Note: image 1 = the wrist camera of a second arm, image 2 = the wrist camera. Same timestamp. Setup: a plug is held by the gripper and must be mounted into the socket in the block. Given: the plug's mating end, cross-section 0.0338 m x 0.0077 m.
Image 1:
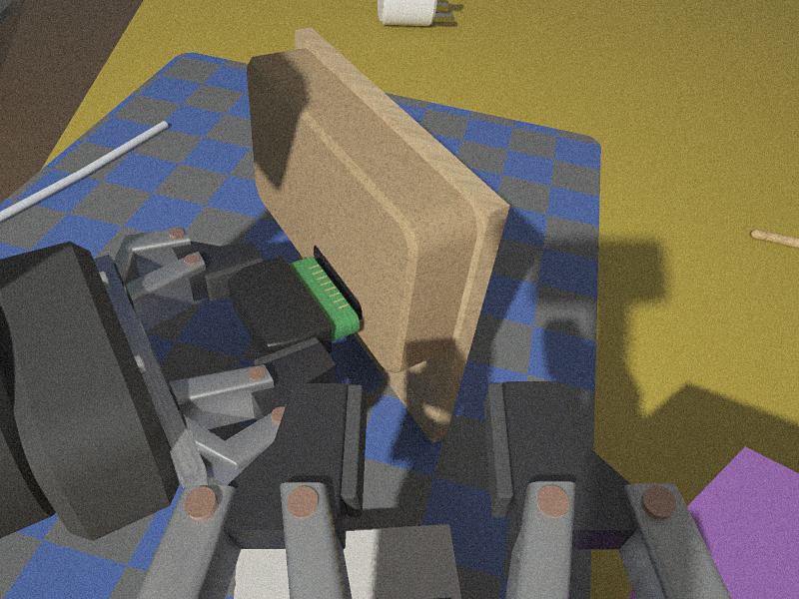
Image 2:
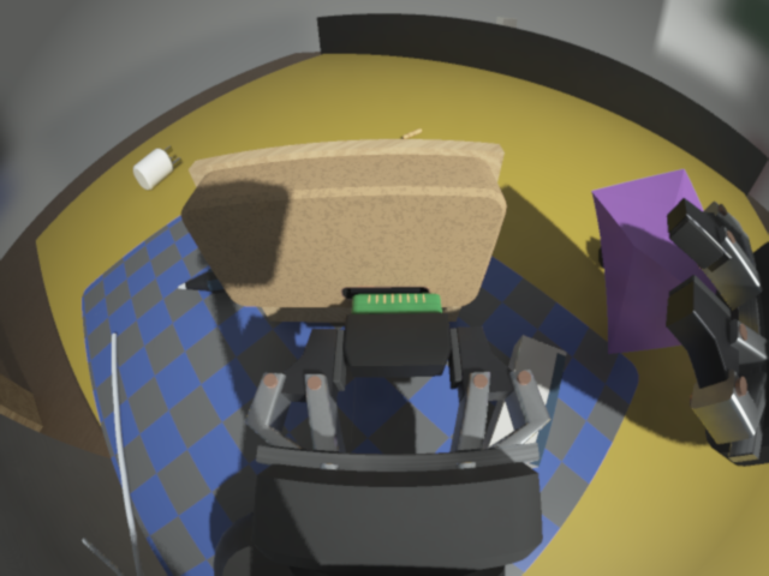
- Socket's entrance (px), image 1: [336, 281]
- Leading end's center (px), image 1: [334, 292]
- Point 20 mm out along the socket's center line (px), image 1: [280, 300]
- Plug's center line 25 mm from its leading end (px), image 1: [262, 318]
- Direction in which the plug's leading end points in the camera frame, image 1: [0.84, -0.33, 0.42]
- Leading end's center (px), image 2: [396, 299]
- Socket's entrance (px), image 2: [385, 293]
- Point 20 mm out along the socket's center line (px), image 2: [384, 338]
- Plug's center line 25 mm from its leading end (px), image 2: [397, 359]
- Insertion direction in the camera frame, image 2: [0.01, -0.81, 0.59]
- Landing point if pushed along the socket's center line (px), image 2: [396, 292]
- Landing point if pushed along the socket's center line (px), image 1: [342, 289]

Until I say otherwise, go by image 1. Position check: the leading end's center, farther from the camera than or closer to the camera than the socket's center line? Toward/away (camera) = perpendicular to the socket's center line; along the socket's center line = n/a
Closer

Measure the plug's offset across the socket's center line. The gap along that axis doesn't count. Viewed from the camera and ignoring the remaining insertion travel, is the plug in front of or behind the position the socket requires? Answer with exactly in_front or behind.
in_front

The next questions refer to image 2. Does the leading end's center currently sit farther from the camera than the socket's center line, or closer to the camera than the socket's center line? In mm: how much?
0 mm

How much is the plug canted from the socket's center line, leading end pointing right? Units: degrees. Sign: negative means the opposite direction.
0
